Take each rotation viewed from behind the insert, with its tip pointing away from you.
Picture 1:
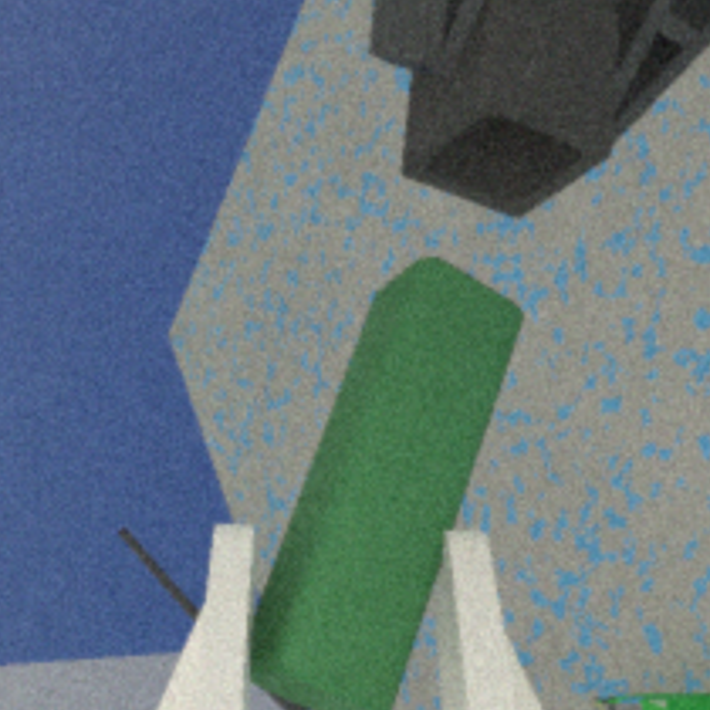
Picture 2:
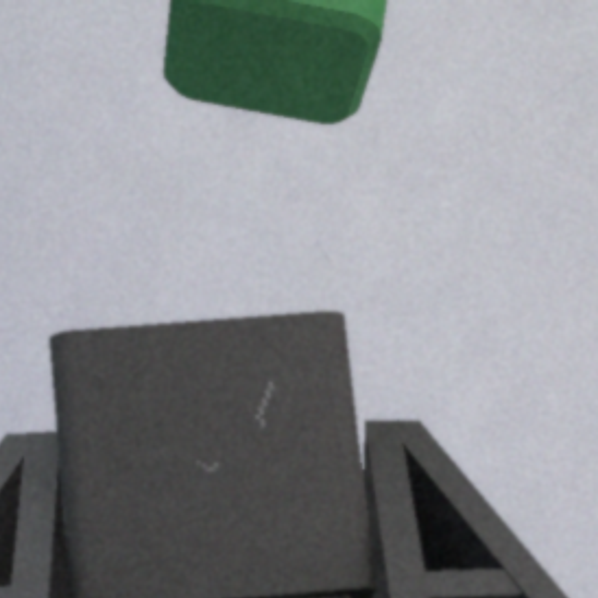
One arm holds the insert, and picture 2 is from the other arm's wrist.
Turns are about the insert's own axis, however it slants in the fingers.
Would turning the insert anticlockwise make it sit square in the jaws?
yes
